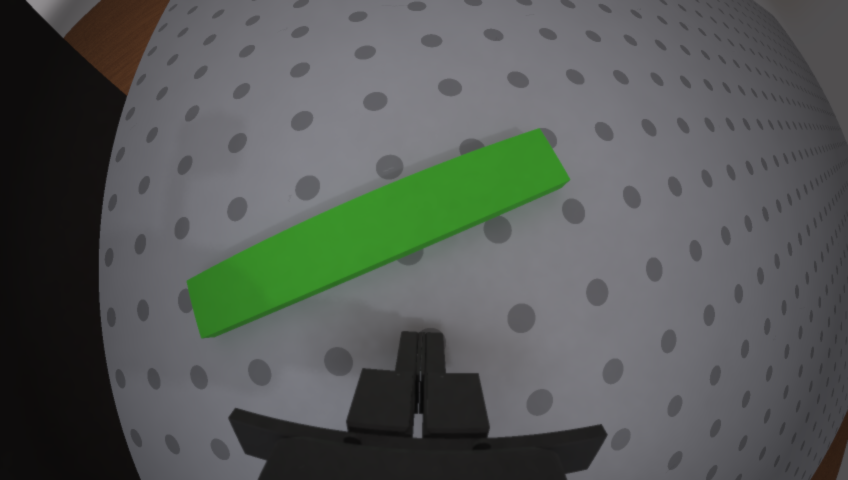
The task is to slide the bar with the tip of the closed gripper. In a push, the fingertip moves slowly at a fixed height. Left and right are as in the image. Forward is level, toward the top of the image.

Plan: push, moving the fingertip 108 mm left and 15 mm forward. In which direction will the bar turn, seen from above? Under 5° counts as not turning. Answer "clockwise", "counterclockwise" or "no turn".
clockwise

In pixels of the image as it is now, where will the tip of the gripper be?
(217, 306)

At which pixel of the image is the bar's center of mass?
(366, 233)

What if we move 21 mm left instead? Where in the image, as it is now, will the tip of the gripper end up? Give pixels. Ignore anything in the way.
(373, 350)

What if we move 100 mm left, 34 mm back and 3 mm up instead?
(226, 400)

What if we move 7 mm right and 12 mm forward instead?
(436, 324)

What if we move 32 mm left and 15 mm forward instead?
(350, 316)
